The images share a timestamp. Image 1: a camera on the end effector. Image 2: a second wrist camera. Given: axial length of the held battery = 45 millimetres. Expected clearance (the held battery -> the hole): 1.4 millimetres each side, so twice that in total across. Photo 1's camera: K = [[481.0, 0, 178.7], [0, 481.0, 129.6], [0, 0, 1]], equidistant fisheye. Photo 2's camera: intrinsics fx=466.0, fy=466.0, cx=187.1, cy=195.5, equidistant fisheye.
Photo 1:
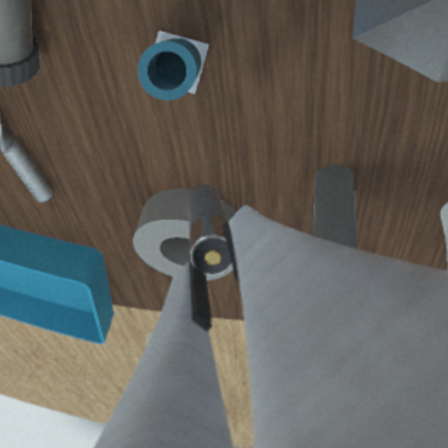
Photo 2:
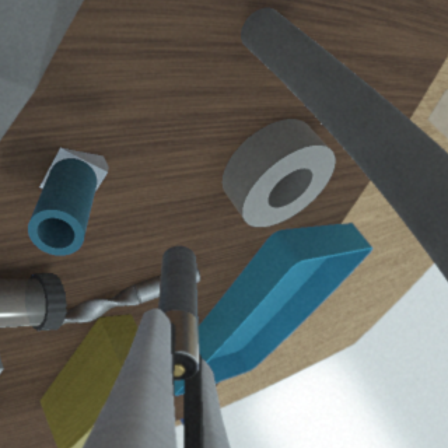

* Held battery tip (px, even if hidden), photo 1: (203, 199)
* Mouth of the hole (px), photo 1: (166, 70)
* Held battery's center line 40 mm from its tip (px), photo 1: (212, 249)
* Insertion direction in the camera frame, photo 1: [0.09, -0.22, 0.97]
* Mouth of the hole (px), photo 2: (55, 233)
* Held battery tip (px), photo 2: (179, 259)
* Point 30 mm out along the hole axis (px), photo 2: (36, 296)
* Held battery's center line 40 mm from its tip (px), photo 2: (176, 355)
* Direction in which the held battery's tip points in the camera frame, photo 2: [0.00, -0.46, 0.89]
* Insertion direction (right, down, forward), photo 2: [-0.03, -0.55, 0.83]
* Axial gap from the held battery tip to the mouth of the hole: 15 mm
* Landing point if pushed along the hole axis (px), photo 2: (178, 229)
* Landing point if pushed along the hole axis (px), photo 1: (205, 184)
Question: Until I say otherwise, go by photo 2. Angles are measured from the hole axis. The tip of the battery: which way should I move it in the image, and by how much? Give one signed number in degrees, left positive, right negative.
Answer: 3°
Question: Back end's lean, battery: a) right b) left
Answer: b
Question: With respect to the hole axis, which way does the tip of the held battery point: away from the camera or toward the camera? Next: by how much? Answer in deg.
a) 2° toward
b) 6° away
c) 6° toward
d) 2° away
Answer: b
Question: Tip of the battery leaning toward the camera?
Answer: No
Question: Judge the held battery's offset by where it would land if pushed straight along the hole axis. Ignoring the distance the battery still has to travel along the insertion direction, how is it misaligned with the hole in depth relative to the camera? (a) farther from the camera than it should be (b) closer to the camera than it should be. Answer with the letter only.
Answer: b
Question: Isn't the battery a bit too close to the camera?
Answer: Yes
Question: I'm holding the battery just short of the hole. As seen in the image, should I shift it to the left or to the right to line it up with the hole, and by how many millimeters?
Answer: To the left, 41 mm
